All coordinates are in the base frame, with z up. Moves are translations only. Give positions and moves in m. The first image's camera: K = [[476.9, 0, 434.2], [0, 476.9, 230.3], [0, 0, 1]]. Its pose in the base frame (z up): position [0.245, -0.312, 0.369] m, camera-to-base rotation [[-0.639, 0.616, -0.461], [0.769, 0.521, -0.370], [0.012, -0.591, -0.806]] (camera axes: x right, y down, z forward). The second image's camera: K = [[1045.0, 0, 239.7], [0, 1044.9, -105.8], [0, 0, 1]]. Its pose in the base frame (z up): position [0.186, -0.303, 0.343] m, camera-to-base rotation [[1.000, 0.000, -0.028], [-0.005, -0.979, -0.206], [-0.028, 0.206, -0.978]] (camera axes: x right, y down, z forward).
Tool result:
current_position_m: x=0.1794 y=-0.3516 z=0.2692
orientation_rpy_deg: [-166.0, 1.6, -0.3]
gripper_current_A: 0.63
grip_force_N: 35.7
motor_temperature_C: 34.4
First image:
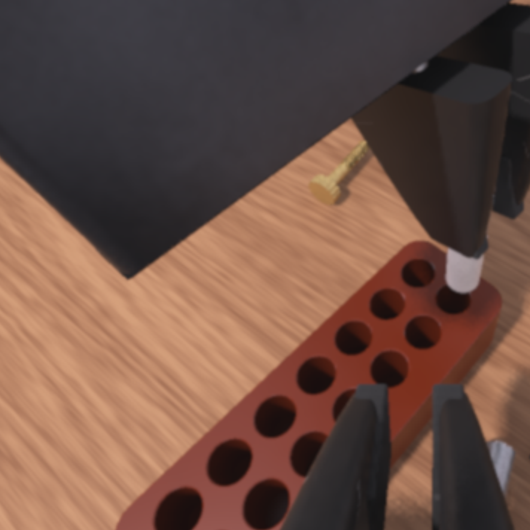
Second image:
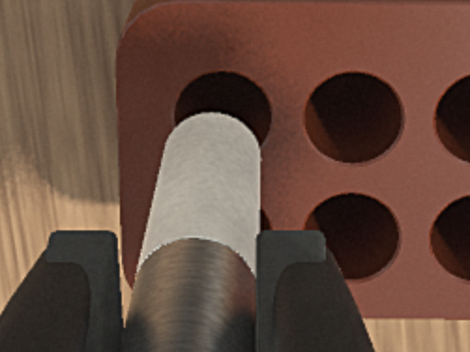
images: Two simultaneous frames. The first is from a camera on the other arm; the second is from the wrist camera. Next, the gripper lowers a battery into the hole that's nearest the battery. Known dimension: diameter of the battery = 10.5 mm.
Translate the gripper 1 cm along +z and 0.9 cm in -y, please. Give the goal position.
x=0.1794 y=-0.3606 z=0.2792

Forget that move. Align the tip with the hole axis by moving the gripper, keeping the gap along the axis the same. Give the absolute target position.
x=0.1798 y=-0.3541 z=0.2692
